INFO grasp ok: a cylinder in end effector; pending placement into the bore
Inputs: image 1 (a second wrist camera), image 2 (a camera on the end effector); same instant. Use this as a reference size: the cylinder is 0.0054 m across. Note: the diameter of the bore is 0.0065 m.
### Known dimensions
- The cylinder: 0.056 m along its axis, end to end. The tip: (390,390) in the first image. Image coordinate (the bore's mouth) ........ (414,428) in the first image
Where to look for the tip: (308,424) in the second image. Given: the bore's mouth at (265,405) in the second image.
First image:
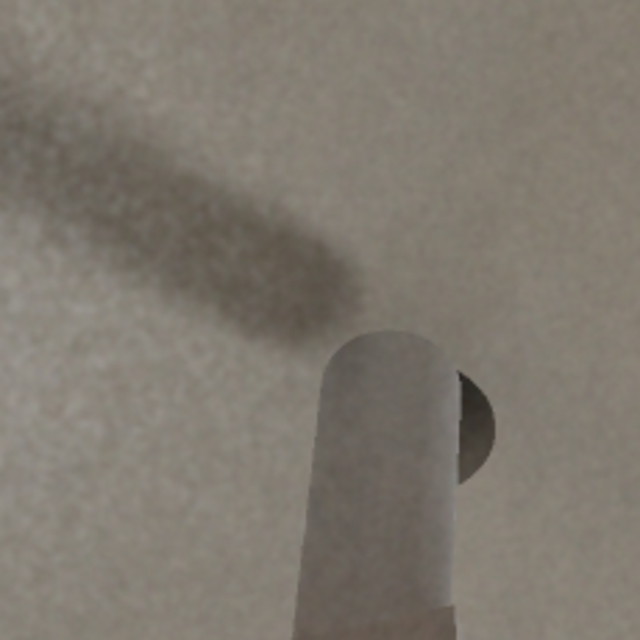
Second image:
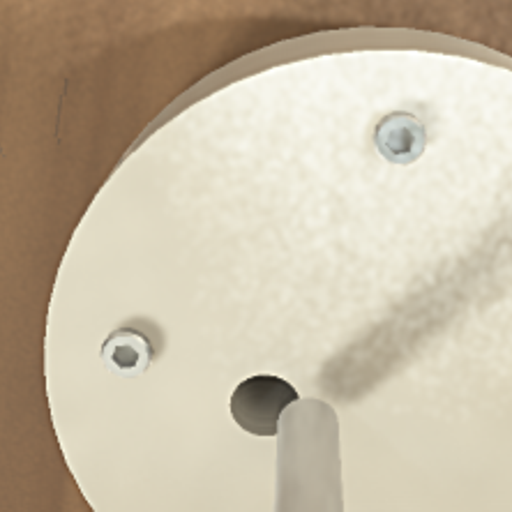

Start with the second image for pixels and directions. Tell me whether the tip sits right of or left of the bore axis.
Right
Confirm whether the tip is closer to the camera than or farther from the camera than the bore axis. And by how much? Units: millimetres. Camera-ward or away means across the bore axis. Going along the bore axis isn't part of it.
0 mm
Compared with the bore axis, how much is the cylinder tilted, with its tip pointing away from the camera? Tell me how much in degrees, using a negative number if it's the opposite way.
0
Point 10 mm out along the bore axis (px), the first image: (405,573)
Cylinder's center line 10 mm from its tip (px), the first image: (379,538)
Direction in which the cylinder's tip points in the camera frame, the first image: [0.06, -0.57, 0.82]
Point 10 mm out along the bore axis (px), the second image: (261,454)
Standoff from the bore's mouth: 3 mm
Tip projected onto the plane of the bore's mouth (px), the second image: (308,408)
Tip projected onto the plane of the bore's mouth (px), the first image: (394,345)
